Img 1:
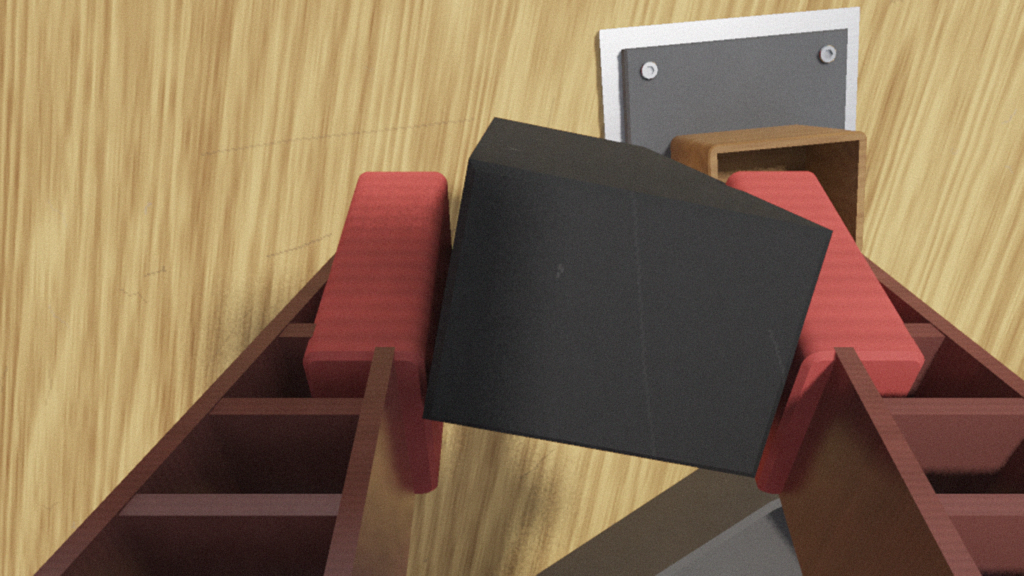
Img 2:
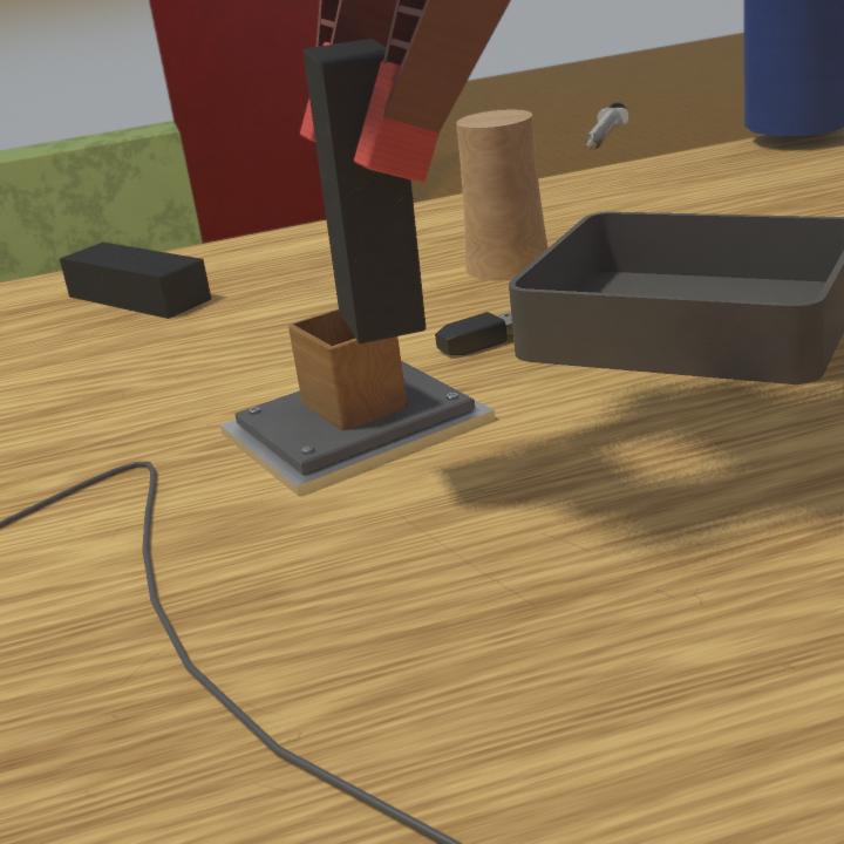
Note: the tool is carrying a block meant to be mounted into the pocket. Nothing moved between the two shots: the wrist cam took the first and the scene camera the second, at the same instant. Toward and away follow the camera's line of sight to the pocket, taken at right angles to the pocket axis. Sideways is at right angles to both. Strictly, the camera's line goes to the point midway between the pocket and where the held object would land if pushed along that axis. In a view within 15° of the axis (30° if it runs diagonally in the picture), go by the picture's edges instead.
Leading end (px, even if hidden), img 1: (557, 188)
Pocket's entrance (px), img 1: (787, 202)
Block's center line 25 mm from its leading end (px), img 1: (567, 211)
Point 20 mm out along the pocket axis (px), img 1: (833, 218)
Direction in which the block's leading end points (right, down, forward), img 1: [0.00, -0.26, 0.96]
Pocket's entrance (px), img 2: (341, 325)
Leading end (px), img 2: (381, 321)
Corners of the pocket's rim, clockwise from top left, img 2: (292, 324), (349, 305), (391, 326), (332, 346)
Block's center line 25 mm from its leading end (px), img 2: (372, 242)
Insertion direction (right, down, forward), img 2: [0.12, 0.90, 0.43]
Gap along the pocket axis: 17 mm
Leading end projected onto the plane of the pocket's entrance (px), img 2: (389, 374)
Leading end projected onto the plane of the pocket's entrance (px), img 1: (548, 177)
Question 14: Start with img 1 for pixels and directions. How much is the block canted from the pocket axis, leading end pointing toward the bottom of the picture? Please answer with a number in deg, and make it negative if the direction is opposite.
-1
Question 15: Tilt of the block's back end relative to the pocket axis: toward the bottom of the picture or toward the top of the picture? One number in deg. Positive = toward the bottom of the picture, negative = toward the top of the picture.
1
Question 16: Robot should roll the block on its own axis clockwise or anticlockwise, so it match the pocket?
anticlockwise
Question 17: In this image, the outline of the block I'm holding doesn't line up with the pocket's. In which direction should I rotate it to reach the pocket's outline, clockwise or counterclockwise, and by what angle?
Counterclockwise, 16°.
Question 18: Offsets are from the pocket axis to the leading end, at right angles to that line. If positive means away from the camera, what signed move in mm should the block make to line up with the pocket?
+47 mm
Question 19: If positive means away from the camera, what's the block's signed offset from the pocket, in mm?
-47 mm
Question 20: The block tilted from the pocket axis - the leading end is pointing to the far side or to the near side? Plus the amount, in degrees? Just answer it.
Far side, 2°
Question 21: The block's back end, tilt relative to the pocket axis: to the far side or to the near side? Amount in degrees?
Near side, 2°
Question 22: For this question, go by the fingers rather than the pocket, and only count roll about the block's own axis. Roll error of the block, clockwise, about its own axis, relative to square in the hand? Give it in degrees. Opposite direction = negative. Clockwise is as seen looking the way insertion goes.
11
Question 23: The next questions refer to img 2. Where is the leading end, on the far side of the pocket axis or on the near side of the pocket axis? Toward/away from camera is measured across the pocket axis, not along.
Near side
